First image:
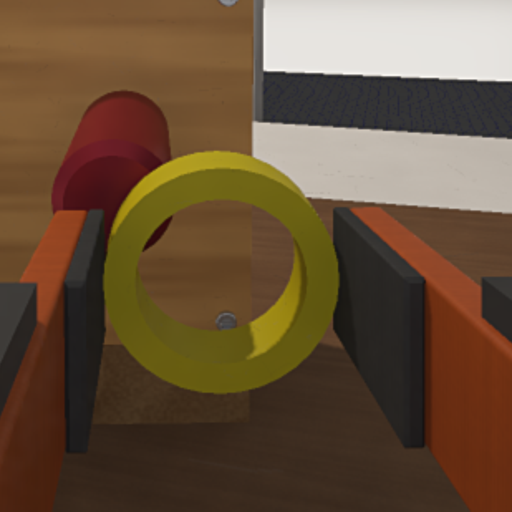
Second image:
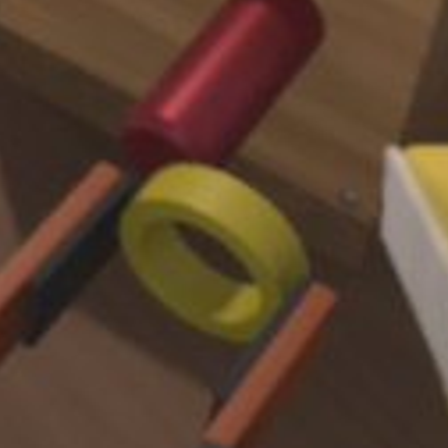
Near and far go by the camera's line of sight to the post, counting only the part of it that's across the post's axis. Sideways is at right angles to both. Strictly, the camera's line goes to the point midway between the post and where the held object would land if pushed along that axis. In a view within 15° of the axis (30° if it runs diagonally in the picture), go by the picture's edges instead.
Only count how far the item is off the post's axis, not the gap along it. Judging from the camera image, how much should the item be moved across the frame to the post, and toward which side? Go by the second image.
17.0 mm toward the left
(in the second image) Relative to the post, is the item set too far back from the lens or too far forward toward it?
Too far back from the lens, 3.0 mm.
